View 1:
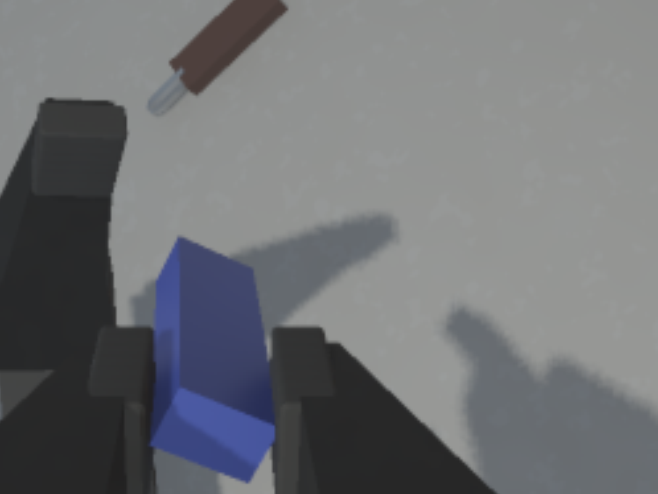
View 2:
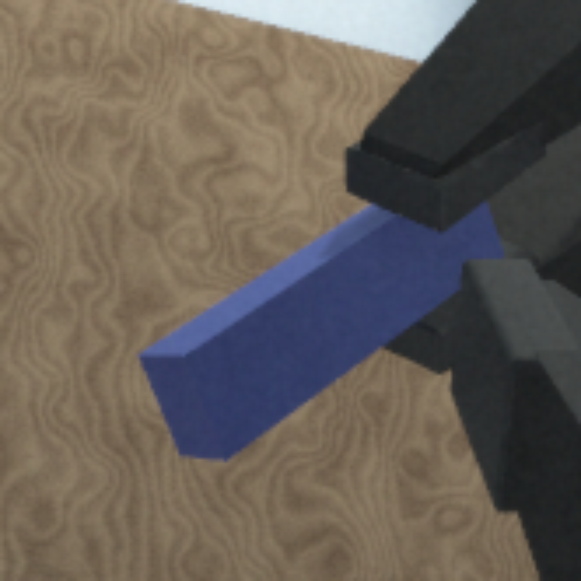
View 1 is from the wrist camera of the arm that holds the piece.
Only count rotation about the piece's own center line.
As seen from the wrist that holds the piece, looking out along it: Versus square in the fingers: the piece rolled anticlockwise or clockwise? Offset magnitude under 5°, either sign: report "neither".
clockwise
